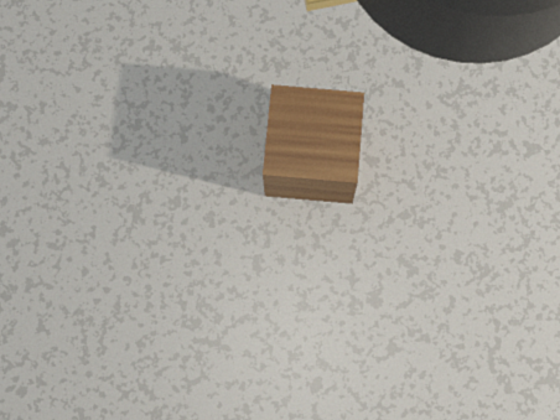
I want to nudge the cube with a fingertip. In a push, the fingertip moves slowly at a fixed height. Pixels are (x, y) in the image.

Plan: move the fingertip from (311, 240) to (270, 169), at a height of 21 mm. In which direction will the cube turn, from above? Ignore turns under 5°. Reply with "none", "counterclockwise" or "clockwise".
clockwise
